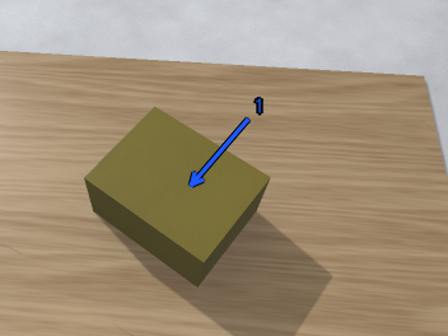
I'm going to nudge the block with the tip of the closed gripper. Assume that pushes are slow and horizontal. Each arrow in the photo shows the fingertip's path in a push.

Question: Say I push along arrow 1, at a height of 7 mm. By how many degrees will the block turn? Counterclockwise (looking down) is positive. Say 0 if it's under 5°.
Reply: 0
